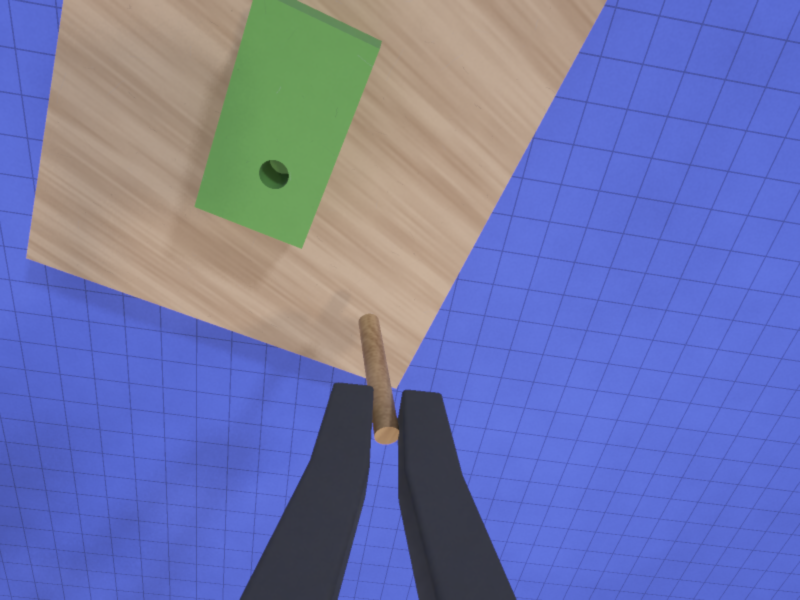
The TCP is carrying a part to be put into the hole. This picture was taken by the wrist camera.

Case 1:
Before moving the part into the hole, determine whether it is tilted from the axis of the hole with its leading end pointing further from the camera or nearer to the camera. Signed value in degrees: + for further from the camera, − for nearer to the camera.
-5
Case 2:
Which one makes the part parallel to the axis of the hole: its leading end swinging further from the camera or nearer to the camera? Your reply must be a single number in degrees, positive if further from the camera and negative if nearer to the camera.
5
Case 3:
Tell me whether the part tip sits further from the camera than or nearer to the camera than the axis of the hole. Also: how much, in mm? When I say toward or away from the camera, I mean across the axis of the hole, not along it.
further, 29.5 mm
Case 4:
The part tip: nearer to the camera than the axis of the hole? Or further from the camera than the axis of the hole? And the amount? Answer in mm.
further, 29.5 mm
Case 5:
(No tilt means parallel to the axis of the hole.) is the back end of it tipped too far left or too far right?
right
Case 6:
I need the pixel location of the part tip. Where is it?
(368, 321)
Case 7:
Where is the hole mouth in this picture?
(273, 174)
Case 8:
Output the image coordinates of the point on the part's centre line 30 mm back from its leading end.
(382, 407)
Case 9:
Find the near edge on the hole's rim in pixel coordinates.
(276, 160)
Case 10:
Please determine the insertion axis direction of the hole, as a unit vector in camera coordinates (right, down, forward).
[0.00, -0.48, 0.88]
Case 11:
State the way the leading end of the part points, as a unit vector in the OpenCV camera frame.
[-0.14, -0.58, 0.80]
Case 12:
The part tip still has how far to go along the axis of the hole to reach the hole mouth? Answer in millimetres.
2.2 mm
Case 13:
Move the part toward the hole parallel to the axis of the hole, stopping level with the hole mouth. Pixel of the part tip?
(369, 317)
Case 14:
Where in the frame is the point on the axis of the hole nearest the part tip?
(272, 177)
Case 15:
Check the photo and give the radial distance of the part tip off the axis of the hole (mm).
42.7 mm
